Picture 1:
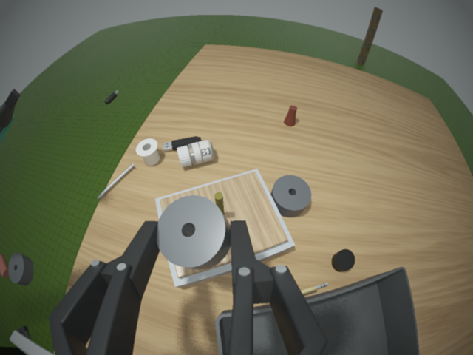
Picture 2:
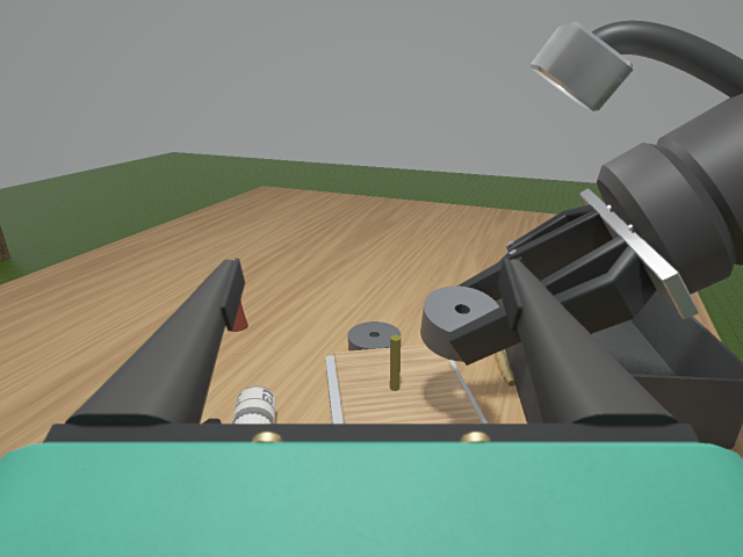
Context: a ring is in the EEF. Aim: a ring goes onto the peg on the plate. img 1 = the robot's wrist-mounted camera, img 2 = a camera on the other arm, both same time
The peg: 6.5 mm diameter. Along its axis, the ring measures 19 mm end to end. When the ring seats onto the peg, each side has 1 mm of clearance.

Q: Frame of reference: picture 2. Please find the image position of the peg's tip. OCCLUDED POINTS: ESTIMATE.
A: (395, 337)

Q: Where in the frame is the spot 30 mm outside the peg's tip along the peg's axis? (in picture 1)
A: (215, 173)

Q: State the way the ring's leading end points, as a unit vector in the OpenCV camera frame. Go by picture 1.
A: [0.18, 0.47, 0.86]

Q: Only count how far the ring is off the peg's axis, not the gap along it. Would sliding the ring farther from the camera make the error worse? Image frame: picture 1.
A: No

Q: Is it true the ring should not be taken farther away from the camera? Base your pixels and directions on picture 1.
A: No

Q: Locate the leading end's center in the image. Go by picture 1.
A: (199, 237)

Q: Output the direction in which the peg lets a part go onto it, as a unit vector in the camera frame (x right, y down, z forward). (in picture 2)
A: [0.00, 0.91, 0.40]

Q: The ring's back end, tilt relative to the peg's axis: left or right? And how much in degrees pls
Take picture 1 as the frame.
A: left, 12°

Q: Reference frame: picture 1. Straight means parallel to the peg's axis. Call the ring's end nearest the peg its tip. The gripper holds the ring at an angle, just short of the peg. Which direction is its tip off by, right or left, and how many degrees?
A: Right, 12 degrees

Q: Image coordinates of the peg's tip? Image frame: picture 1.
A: (218, 195)

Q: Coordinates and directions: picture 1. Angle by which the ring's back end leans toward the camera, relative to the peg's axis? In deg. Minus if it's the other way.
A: 2

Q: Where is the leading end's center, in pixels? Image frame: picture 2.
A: (457, 335)

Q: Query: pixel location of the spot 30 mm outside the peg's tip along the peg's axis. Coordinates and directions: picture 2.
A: (396, 293)

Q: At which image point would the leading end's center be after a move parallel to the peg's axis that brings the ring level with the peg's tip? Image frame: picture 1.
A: (202, 242)

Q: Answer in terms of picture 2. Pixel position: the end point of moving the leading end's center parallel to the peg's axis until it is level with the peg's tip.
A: (455, 352)

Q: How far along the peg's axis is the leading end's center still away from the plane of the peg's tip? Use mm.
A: 11.6 mm

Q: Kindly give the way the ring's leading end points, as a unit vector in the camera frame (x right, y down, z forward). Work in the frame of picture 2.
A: [-0.04, 0.81, 0.58]

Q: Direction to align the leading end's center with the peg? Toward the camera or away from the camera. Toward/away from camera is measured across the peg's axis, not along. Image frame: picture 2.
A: away

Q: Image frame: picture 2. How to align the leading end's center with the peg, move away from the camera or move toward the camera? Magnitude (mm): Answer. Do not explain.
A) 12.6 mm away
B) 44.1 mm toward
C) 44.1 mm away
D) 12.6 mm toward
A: A

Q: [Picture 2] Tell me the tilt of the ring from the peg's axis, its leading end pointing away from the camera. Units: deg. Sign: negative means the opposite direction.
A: 12
